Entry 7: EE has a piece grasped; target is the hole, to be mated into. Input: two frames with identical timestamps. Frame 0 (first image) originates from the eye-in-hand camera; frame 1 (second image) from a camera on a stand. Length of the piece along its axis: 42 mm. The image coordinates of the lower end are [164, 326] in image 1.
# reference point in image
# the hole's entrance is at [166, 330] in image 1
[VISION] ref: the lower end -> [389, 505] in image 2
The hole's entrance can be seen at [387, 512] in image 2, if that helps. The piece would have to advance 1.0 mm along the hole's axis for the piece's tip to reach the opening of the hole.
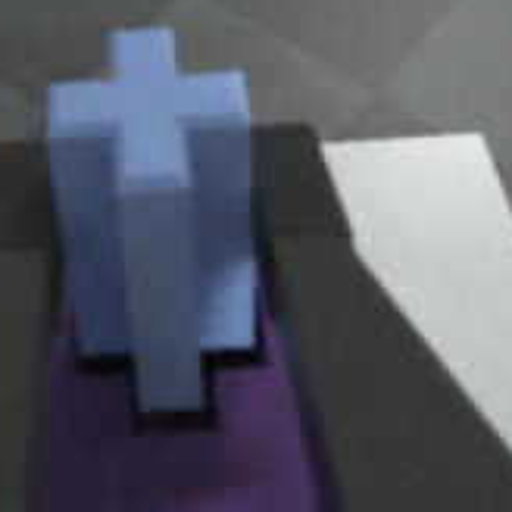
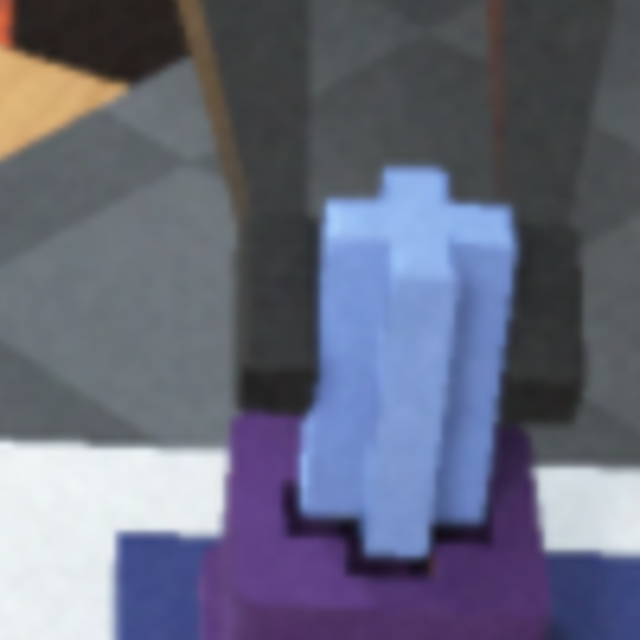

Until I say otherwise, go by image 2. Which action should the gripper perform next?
It's lined up and straight, so push it straight in.
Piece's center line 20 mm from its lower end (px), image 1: [156, 228]
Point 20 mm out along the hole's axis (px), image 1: [158, 233]
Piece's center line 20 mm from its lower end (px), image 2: [404, 371]
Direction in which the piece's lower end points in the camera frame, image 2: [0.04, 0.82, 0.57]
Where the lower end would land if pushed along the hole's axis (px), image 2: [389, 512]
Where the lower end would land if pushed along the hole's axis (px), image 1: [165, 331]
